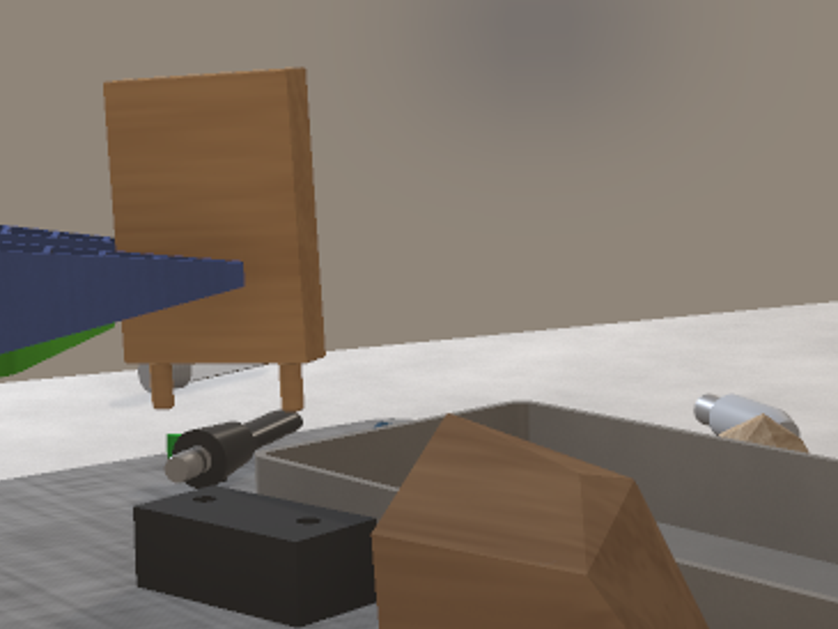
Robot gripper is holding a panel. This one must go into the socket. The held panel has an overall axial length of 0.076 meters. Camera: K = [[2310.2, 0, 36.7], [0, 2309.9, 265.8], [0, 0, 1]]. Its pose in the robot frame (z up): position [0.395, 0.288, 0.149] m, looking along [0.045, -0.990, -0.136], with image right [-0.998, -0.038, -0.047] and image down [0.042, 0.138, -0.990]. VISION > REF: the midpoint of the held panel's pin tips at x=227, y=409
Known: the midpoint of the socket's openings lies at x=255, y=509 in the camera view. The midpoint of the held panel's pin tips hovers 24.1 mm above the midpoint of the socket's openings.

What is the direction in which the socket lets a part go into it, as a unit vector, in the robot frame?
[0.00, 0.00, -1.00]

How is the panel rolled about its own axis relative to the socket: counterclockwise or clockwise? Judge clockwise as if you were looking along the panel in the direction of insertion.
counterclockwise

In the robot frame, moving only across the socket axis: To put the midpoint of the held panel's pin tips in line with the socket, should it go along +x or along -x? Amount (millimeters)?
6 mm -x

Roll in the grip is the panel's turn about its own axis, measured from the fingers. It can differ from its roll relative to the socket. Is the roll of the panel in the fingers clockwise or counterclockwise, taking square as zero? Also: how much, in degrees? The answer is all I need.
28.3° clockwise

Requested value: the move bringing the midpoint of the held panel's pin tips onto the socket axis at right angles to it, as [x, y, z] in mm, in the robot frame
[-5.7, -2.1, 0.0]

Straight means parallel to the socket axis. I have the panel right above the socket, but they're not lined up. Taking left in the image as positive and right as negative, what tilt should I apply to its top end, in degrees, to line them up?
-2.1°

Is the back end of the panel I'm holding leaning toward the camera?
No.

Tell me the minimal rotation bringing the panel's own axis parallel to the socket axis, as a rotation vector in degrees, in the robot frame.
[-2, -2, 0]
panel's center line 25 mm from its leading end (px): x=219, y=300
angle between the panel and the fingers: 90.0°
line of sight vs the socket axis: 76.0°
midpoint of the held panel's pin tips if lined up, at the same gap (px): x=251, y=406
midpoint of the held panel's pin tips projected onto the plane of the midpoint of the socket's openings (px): x=231, y=512
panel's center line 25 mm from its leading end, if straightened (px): x=223, y=300
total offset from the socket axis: 6 mm
